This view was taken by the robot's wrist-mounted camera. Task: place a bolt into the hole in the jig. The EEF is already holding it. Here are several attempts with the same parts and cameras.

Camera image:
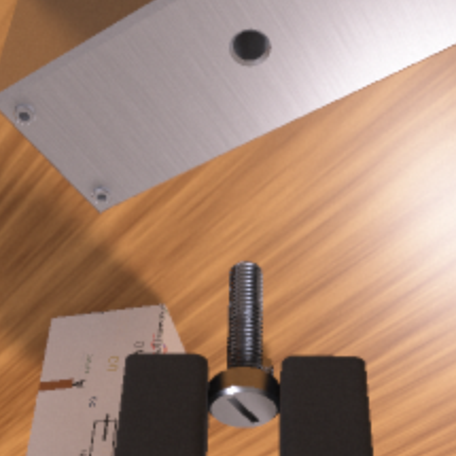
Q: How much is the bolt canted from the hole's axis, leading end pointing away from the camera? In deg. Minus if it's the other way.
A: 0
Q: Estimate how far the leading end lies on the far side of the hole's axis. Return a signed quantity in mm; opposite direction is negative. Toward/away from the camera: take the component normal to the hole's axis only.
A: 0.0
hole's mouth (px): x=250, y=48
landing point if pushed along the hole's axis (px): x=250, y=48
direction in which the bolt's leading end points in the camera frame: [0.05, -0.81, 0.58]

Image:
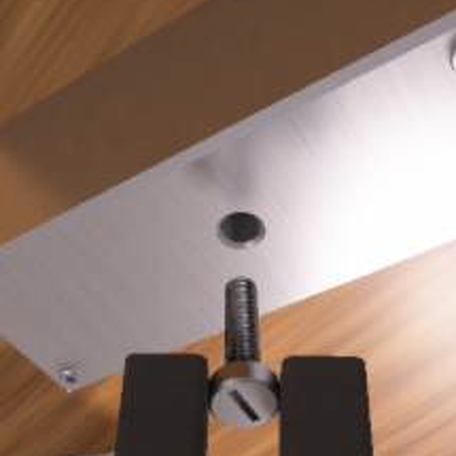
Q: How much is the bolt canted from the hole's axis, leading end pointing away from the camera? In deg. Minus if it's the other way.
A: 7
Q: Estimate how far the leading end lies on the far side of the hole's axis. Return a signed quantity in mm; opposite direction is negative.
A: 1.9
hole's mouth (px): x=240, y=230
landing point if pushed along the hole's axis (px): x=241, y=239
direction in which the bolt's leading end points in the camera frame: [0.02, -0.69, 0.72]

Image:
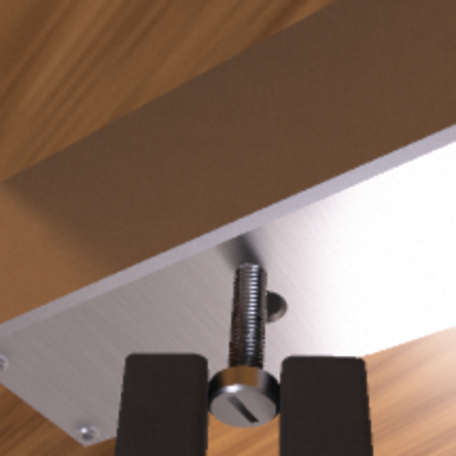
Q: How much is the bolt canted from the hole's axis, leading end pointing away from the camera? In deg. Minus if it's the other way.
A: 0
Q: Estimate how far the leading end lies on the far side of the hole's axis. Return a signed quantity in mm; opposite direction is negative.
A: -7.6
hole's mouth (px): x=262, y=307
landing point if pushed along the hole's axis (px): x=251, y=273
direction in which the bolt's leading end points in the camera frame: [0.08, -0.79, 0.60]

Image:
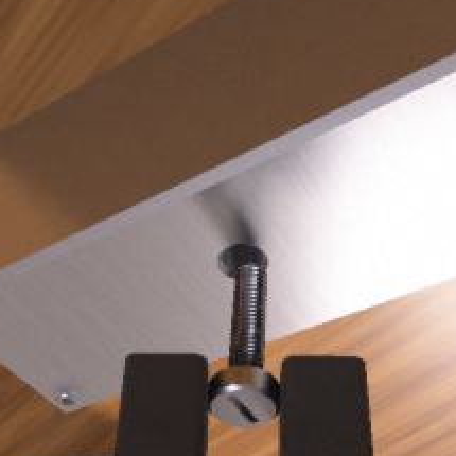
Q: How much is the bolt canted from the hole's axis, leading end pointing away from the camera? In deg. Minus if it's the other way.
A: 1
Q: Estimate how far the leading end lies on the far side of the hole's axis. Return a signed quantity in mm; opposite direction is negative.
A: -0.3
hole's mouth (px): x=242, y=262
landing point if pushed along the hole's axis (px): x=251, y=260
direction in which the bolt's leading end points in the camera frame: [0.09, -0.79, 0.61]

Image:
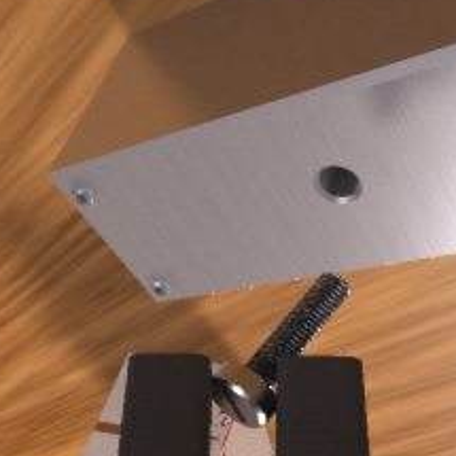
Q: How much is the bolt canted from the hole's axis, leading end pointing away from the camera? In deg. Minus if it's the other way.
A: -5
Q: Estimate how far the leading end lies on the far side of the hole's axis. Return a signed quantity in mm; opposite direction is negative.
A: -0.7
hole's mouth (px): x=337, y=185
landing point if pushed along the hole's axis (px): x=365, y=189
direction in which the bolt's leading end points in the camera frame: [0.61, -0.70, 0.37]
